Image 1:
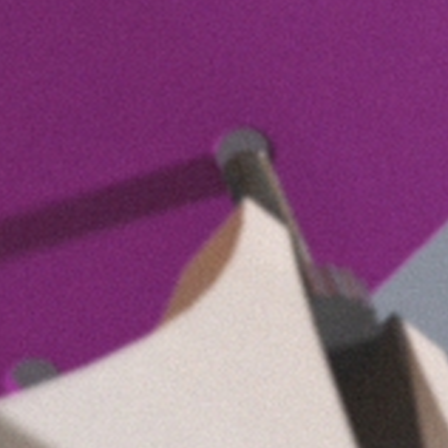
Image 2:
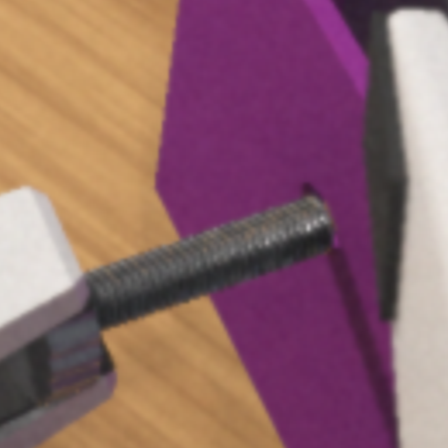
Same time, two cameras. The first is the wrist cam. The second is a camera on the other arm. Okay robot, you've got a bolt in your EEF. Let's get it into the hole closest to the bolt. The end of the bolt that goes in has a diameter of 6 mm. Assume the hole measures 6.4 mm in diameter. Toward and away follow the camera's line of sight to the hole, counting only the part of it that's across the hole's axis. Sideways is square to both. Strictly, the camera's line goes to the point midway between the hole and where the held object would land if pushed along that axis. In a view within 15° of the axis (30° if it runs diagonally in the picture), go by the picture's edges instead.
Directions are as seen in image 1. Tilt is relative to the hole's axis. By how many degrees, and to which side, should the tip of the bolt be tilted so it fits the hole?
6° to the right
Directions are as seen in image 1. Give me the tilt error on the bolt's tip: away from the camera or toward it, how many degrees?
Toward the camera, 8°
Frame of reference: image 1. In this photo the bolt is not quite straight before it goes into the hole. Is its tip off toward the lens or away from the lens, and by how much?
Toward the lens, 8°
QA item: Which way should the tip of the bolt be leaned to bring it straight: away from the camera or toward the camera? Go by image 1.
The tip should be leaned 8° away from the camera.
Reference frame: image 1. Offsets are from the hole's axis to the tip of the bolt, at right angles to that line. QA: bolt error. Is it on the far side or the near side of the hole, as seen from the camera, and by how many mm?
Far side, 1 mm
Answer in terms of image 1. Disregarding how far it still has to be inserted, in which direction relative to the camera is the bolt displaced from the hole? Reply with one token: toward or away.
away
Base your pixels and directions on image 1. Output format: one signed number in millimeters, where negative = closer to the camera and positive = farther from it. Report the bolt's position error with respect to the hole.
1
